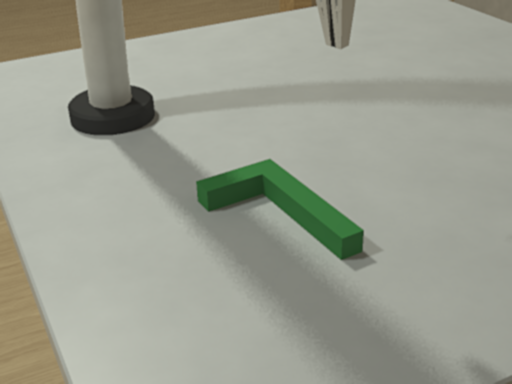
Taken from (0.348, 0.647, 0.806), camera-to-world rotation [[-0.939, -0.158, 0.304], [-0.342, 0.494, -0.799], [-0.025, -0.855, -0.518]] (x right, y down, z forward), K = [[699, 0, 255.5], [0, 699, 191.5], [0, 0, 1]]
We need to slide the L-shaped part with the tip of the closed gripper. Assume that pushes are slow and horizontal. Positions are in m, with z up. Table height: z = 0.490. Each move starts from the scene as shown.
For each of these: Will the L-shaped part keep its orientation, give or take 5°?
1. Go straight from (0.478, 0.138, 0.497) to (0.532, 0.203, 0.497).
No
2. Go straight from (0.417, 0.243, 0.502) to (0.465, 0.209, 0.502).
Yes
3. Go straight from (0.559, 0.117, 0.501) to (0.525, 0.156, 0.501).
Yes
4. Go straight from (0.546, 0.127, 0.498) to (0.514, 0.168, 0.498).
Yes
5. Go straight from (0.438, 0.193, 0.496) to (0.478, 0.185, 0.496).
No
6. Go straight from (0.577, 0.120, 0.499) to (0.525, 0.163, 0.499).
Yes
